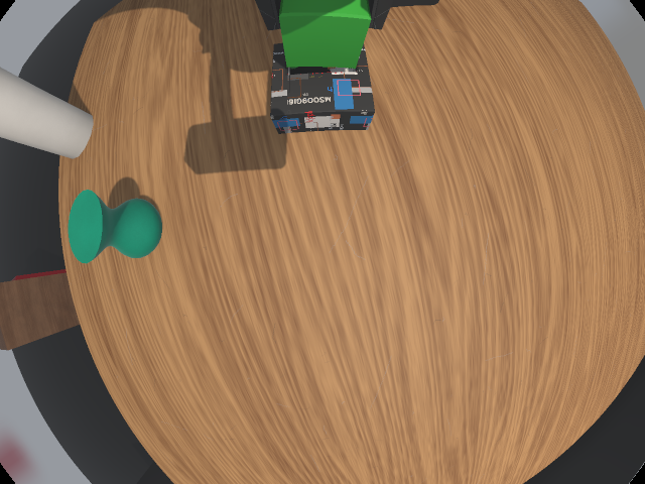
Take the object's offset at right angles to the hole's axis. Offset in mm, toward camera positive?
-1.3 mm
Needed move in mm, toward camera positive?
1.3 mm
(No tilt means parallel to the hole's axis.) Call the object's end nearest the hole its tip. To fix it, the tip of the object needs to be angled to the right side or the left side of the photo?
It needs to be angled to the right side.
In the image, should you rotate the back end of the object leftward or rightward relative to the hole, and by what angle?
Leftward, 3°
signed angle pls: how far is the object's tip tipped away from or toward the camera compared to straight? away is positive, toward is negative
+5°
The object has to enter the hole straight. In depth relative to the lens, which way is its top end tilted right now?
Toward the lens
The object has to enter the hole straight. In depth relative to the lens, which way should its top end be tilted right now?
Away from the lens
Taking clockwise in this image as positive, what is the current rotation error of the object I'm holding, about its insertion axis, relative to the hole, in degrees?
+2°
